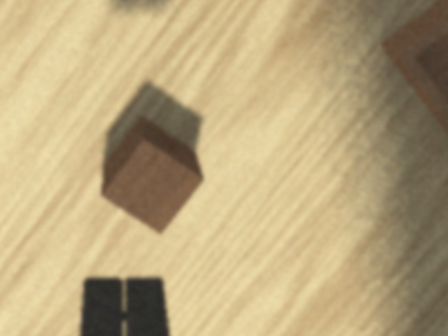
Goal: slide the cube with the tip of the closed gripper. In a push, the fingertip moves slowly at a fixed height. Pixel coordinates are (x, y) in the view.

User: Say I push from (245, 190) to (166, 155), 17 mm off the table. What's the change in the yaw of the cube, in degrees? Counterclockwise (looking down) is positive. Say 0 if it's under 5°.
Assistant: 54
